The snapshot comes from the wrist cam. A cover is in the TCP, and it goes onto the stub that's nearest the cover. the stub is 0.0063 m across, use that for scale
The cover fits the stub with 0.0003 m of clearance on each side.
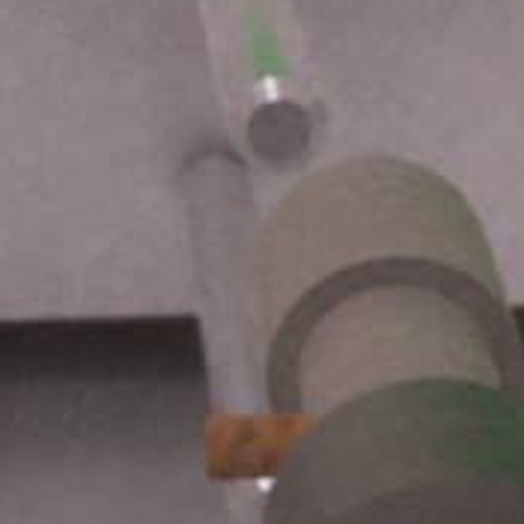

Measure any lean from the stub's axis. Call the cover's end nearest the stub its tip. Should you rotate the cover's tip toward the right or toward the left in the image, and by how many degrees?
Toward the left, 2°

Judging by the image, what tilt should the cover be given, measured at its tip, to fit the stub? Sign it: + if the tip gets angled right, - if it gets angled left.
-2°

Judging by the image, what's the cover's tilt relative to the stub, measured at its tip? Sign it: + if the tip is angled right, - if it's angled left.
2°

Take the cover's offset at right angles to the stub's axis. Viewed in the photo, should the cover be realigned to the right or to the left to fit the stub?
Left

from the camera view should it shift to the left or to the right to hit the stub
to the left
